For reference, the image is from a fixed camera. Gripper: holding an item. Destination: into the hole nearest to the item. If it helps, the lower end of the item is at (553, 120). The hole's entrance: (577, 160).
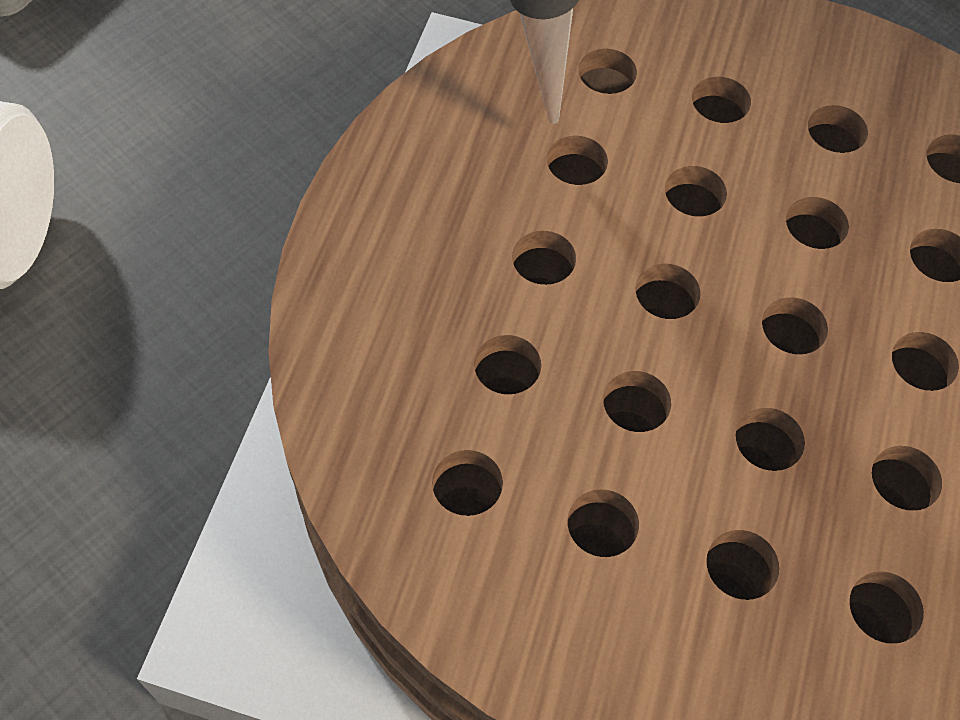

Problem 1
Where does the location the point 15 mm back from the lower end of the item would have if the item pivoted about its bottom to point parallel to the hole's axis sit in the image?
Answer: (560, 59)

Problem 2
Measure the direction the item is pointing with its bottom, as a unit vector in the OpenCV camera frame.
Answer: [0.10, 0.51, 0.86]

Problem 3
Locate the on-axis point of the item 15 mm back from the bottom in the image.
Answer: (549, 56)

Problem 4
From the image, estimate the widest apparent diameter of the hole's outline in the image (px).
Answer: 61

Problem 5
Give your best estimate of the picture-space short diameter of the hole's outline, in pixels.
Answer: 49

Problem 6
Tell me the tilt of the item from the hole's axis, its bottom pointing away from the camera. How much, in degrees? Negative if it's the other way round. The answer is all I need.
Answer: -2

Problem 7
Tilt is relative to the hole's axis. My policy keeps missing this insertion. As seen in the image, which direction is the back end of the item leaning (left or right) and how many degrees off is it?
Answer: Left, 7 degrees

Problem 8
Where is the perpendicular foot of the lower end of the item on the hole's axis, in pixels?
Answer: (582, 127)

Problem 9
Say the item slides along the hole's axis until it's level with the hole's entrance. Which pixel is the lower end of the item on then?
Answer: (550, 152)

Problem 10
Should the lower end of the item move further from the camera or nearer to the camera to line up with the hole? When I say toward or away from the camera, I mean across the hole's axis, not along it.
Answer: Nearer

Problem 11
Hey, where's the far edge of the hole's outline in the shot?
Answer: (580, 135)

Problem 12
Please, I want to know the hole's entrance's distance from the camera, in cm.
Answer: 22.0 cm
